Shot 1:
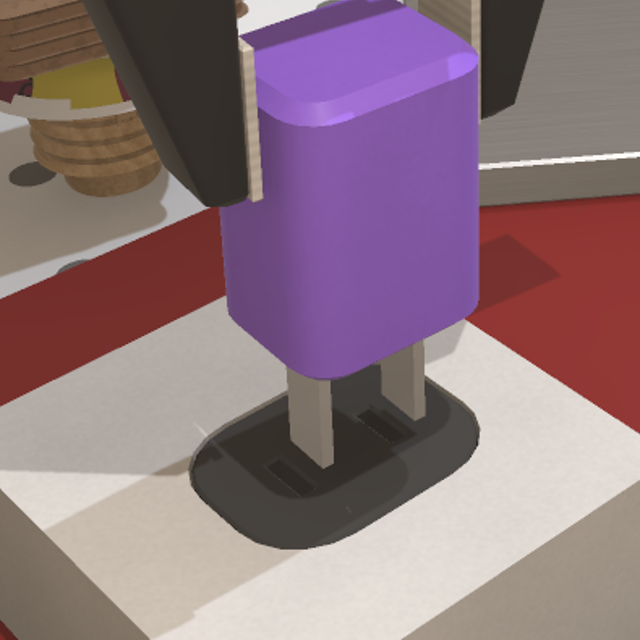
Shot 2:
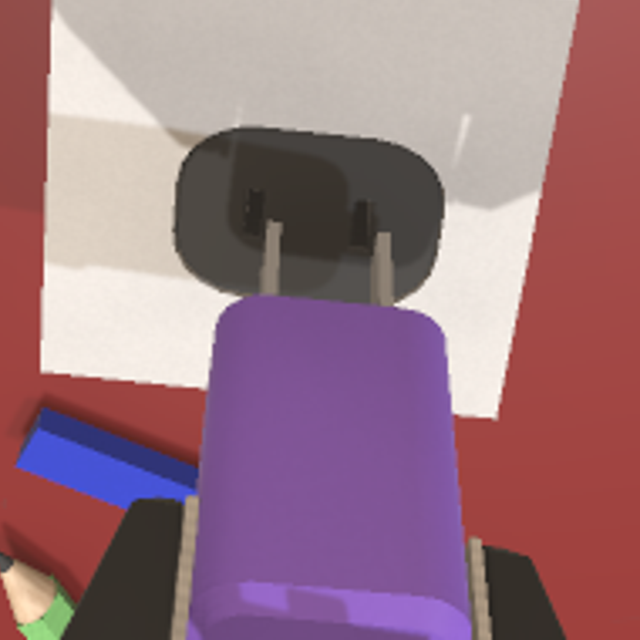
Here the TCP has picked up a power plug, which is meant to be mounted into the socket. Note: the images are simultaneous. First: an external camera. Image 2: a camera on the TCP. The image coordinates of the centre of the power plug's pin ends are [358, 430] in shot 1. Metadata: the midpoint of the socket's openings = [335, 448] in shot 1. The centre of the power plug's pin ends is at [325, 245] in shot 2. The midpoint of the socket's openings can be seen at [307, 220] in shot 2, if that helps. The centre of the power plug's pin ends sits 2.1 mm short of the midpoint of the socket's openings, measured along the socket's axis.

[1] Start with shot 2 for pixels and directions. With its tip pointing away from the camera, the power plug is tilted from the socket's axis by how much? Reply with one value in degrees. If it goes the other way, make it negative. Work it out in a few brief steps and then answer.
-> Tip at [325, 245]
30 mm back along its center line: [323, 476]
If it were straight, that would be at [313, 468]
The difference has a component of 7.8 px away from the camera
At about 7.53 px/mm, that's 7.8 / 7.53 = 1.0 mm
Its tail end leans asin(1.0 / 30) = 2° that way, so its tip points toward the camera
Answer: -2

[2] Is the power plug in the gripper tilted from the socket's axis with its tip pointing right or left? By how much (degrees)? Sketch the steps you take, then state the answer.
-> Tip at [325, 245]
30 mm back along its center line: [323, 476]
If it were straight, that would be at [313, 468]
The difference has a component of 10.2 px right
At about 10.36 px/mm, that's 10.2 / 10.36 = 1.0 mm
Its tail end leans asin(1.0 / 30) = 2° that way, so its tip points left
Answer: left, 2°

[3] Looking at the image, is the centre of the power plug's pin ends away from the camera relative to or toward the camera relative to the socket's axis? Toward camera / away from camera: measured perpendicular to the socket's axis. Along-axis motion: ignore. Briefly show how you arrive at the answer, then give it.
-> Shot 2: tip at [325, 245], socket at [307, 220]
Shot 1: tip at [358, 430], socket at [335, 448]
Let g be the gap along the axis, d the offset away from shot 2's camera, and s the offset to the right in shot 2
s ≈ 2.3 mm
In shot 2 it looks 2.6 mm out along the axis: 0.66 g + 0.75 d - 0.01 s = 2.6
In shot 1 it looks 1.7 mm out along the axis: 0.77 g - 0.52 d + 0.37 s = 1.7
Solving: g = 2.2 mm, d = 1.6 mm
Answer: away

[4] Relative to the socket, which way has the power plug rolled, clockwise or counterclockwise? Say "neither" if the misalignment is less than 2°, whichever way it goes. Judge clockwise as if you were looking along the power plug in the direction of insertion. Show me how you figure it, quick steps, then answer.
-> Across its tip, its midline runs from [265, 239] to [386, 251]
Matched to the socket, that would run from [265, 240] to [386, 250]
So it's rolled about 1° clockwise
Answer: neither

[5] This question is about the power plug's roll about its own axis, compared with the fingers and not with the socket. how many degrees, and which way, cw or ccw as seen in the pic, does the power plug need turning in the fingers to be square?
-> 5° cw

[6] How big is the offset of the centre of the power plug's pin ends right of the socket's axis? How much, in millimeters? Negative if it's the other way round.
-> 2.3

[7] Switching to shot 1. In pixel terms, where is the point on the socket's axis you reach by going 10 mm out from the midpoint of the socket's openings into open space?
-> [328, 378]

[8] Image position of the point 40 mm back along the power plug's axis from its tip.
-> [347, 127]

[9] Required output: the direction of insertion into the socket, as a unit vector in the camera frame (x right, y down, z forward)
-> [0.03, 0.88, 0.47]

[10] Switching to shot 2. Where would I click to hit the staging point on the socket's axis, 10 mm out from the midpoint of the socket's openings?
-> [303, 283]

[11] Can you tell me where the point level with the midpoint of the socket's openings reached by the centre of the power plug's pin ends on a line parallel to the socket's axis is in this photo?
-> [326, 232]

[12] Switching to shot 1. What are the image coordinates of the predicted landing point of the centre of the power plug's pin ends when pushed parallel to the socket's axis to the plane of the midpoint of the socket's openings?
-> [360, 444]
